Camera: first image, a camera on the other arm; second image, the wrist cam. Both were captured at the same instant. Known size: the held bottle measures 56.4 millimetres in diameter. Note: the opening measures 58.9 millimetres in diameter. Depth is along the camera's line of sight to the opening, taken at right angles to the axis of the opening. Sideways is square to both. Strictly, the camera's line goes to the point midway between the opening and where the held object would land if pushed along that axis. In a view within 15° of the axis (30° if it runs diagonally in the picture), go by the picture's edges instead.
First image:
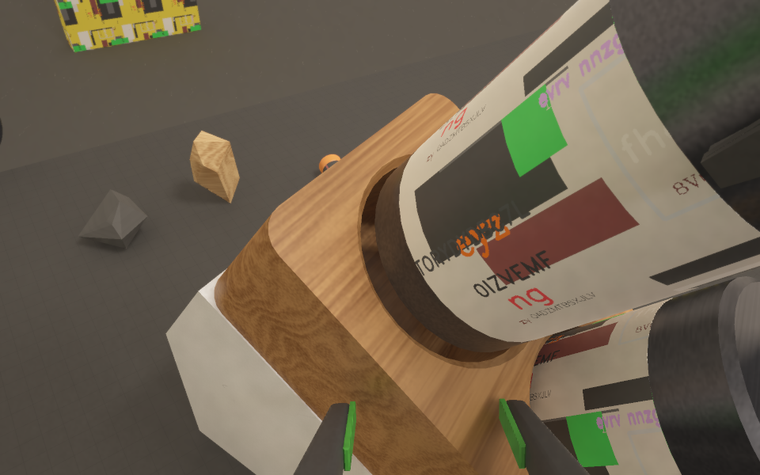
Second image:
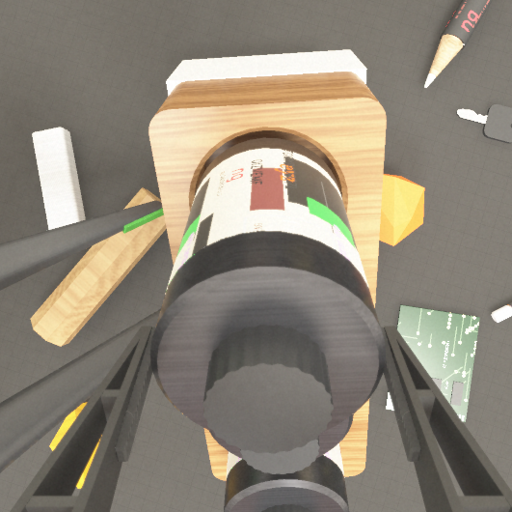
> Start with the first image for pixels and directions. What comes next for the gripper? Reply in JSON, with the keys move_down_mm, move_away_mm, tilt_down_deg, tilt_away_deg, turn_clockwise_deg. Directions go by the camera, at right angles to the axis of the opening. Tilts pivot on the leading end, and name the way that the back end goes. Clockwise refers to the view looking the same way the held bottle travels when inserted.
{"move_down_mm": 0.2, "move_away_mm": 0.1, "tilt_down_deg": 0, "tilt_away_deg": 0, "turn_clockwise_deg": 0}
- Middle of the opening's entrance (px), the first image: [457, 252]
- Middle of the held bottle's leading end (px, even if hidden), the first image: [460, 250]
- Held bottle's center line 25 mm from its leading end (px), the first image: [527, 211]
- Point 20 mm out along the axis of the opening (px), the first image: [509, 222]
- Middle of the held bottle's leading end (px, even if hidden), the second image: [268, 205]
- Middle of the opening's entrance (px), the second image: [268, 204]
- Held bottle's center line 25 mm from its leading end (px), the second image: [268, 237]
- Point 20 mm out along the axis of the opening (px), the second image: [268, 229]
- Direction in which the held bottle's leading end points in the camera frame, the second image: [0.00, -0.50, 0.87]
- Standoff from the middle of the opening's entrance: 1.4 mm
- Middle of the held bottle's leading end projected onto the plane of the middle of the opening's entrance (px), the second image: [268, 204]
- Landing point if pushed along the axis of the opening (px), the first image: [457, 252]
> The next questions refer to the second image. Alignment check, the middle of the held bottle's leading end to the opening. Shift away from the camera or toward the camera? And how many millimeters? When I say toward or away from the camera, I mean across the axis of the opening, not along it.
Away, 0.2 mm
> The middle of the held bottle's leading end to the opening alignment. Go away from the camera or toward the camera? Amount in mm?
Away, 0.2 mm
